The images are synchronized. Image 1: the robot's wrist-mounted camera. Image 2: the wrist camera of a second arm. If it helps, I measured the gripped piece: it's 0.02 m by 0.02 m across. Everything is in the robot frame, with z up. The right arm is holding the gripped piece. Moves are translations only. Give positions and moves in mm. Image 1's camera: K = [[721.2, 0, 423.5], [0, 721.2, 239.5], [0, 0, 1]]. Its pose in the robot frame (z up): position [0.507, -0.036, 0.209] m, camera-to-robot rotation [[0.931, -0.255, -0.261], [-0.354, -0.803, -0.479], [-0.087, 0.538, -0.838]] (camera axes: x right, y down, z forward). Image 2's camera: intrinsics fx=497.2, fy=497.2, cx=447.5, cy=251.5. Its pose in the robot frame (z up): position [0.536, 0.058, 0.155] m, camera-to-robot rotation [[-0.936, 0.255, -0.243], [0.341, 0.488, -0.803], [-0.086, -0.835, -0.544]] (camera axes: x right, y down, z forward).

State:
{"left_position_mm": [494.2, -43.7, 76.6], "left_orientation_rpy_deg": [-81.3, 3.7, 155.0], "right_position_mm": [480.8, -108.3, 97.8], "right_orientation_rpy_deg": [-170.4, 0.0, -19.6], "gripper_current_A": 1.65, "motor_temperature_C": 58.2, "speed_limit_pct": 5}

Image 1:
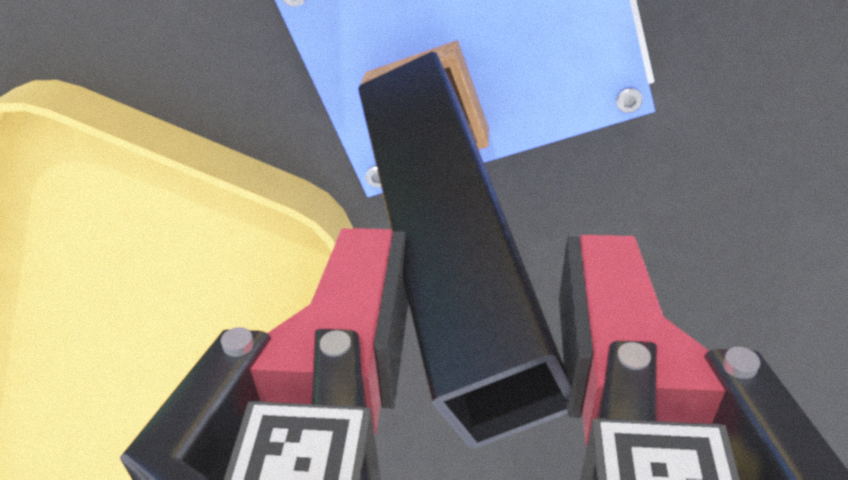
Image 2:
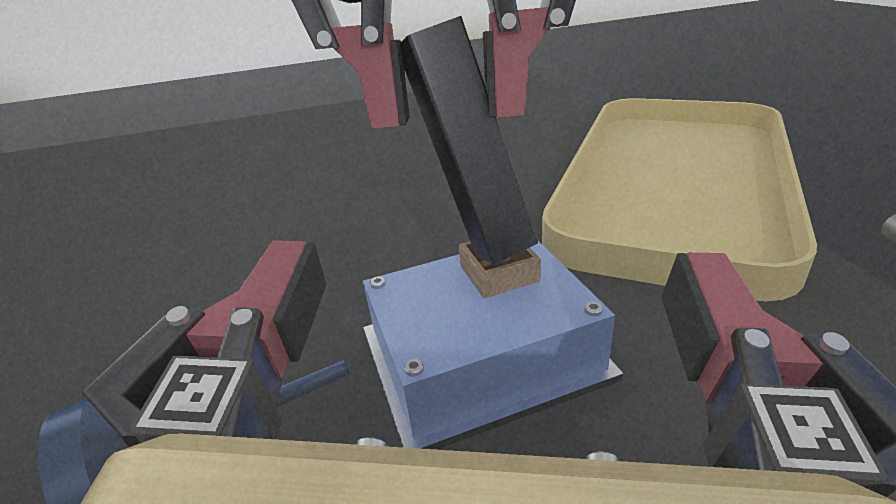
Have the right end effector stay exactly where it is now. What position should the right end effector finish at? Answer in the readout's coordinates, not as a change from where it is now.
[480.8, -108.3, 97.8]

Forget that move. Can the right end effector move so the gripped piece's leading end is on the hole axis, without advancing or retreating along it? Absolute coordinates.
[480.9, -115.4, 97.8]
